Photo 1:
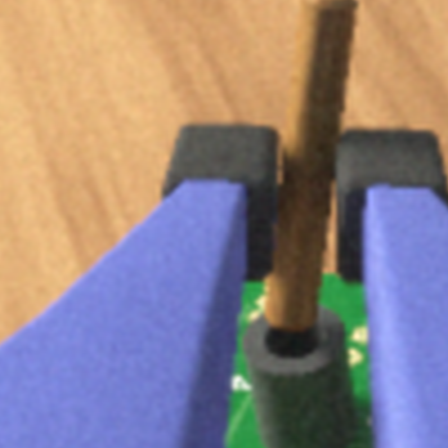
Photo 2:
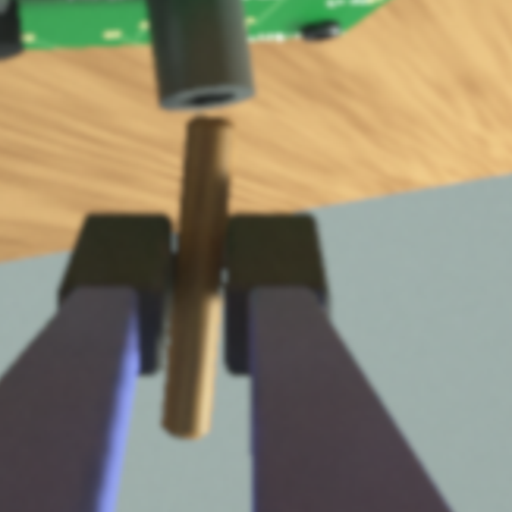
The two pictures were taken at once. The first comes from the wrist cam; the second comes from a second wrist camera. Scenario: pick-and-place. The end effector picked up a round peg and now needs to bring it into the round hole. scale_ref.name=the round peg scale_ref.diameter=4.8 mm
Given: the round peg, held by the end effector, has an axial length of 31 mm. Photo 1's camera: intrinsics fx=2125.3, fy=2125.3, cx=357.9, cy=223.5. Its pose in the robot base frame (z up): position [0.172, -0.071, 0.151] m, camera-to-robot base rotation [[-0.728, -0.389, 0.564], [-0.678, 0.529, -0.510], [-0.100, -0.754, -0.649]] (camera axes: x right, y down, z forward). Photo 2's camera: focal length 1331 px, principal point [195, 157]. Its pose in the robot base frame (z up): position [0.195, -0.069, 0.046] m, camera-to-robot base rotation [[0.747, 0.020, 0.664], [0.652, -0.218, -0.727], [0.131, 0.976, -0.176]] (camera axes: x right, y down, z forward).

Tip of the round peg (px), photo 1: [289, 322]
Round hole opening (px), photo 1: [294, 337]
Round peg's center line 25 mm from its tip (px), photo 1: [321, 61]
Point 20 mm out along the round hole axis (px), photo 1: [265, 167]
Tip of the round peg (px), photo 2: [211, 117]
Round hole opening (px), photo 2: [207, 99]
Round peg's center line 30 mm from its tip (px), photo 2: [185, 421]
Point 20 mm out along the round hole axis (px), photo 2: [235, 308]
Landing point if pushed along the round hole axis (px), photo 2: [209, 99]
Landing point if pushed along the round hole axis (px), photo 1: [291, 336]
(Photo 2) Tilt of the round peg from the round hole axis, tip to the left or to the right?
Right
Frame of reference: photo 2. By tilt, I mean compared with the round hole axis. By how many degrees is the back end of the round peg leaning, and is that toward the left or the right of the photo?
13°, toward the left.
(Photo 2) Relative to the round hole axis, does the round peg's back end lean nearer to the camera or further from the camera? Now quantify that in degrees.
Further, 17°
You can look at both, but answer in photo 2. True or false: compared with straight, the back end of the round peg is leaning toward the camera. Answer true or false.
false
